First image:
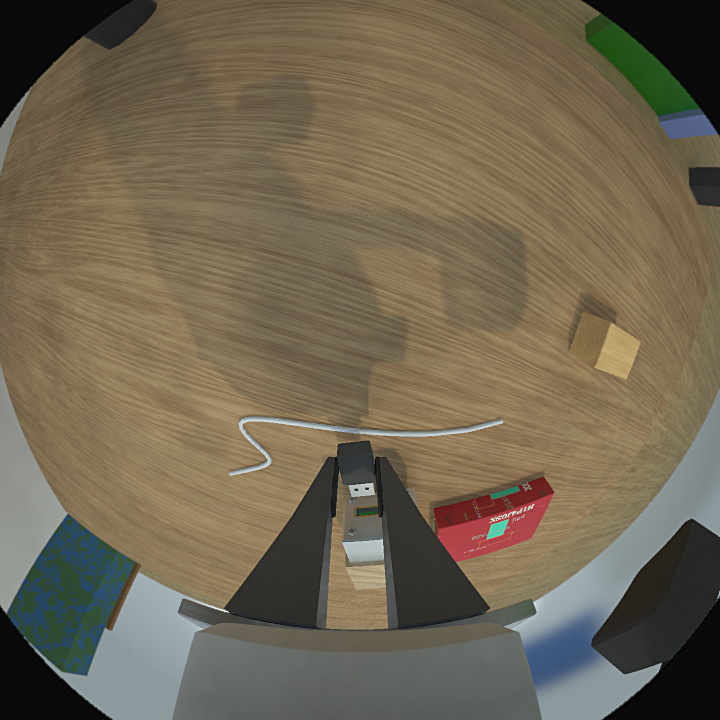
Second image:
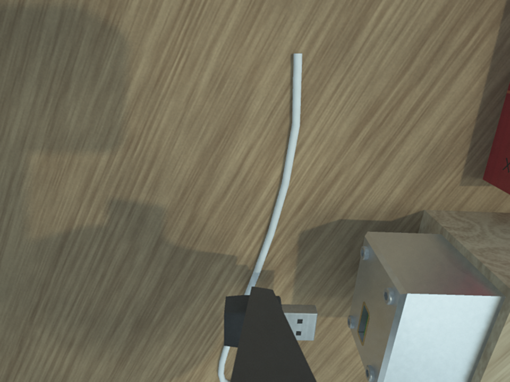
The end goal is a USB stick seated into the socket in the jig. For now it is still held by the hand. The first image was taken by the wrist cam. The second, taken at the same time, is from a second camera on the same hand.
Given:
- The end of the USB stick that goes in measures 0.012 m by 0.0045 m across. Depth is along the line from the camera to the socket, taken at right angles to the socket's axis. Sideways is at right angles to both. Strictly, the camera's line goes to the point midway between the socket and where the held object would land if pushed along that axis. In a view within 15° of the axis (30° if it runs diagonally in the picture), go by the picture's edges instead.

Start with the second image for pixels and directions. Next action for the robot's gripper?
It's lined up and straight, so push it straight in.

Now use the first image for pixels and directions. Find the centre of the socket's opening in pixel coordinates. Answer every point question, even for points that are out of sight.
(367, 511)

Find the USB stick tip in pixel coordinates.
(363, 492)

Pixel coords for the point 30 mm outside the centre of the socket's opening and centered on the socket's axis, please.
(359, 475)

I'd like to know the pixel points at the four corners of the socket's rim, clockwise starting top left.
(355, 508), (378, 506), (378, 514), (355, 516)

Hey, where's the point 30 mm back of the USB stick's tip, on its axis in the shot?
(354, 450)

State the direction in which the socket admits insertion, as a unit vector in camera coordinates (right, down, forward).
[0.14, 0.91, 0.39]

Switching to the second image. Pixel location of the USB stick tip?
(314, 322)

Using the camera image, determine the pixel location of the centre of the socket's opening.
(363, 323)

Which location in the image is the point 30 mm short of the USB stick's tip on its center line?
(227, 320)

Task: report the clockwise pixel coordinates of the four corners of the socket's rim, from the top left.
(364, 303), (368, 314), (362, 343), (358, 331)

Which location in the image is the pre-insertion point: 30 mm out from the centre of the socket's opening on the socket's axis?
(277, 321)

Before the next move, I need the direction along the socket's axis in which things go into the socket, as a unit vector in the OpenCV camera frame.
[1.00, 0.04, 0.03]

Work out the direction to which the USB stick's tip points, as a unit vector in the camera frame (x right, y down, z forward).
[1.00, 0.03, 0.02]

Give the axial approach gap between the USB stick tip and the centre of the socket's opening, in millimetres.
17.0 mm

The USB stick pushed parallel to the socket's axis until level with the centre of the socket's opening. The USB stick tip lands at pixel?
(363, 324)

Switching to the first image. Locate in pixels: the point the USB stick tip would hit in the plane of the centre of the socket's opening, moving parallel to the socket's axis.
(367, 511)

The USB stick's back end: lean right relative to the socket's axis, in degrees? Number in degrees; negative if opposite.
0
